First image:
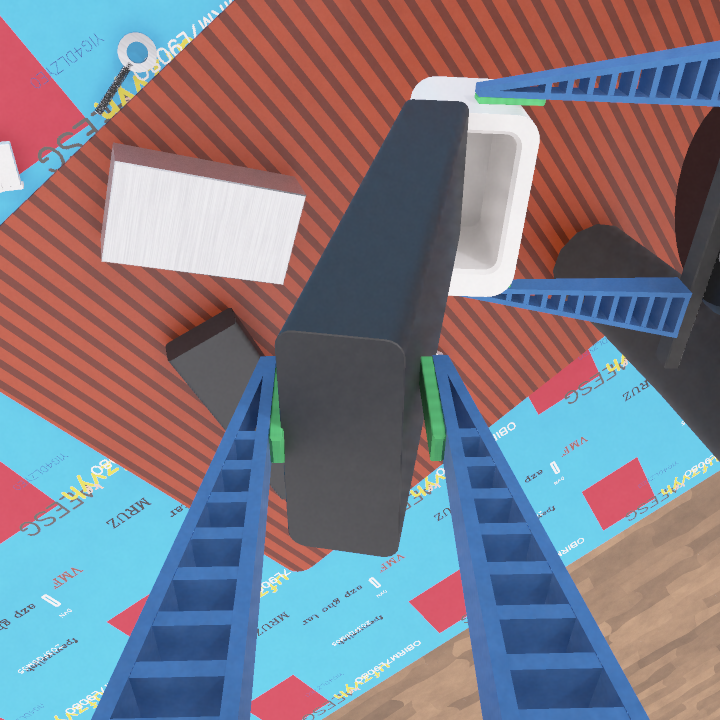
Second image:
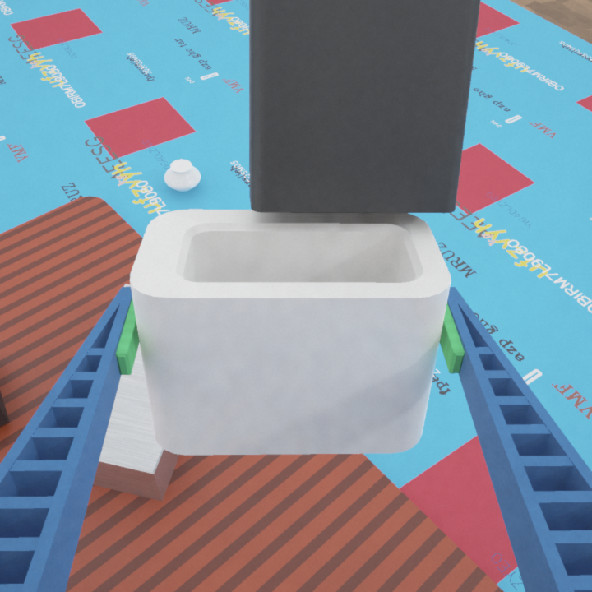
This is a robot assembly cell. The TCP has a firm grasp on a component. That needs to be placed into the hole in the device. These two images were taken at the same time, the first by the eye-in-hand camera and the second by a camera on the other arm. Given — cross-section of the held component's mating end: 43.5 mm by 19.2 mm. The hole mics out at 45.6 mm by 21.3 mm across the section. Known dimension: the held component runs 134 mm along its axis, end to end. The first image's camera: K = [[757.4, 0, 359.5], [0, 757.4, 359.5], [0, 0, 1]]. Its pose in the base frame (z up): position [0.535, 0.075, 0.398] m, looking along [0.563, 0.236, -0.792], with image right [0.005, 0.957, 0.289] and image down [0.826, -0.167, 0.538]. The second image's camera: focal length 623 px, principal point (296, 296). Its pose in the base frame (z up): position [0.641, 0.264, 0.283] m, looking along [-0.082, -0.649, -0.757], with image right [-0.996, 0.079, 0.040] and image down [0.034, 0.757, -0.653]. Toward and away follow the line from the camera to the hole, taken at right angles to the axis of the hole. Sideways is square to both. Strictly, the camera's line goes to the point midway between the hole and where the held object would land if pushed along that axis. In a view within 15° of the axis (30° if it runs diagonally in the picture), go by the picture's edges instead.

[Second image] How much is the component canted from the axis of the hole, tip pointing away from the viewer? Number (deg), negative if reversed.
-13
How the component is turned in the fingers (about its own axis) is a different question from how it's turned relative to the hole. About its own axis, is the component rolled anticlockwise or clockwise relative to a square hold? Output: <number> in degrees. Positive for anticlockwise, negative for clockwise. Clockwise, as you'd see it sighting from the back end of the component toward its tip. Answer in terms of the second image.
1
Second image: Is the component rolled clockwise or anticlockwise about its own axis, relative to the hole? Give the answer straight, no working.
Anticlockwise
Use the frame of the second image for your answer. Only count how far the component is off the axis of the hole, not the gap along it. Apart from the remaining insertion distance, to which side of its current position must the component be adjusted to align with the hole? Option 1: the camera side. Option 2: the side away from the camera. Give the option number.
1
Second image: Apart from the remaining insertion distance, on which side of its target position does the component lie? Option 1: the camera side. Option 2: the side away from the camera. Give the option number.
2
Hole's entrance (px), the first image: (474, 206)
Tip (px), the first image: (432, 173)
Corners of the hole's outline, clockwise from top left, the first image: (449, 133), (519, 136), (496, 271), (432, 269)
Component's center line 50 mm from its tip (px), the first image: (410, 240)
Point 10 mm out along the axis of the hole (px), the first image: (479, 219)
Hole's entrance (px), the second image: (299, 250)
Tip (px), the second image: (348, 202)
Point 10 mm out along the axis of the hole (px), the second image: (300, 206)
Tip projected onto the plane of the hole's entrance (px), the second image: (347, 217)
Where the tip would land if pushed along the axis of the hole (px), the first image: (431, 169)
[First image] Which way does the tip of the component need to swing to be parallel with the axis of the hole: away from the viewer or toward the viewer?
Toward
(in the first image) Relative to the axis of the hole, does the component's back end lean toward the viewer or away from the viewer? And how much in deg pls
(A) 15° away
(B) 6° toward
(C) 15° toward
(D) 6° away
B
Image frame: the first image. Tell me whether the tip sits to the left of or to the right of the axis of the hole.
Left
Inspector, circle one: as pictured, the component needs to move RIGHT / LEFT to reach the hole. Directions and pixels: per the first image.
Right
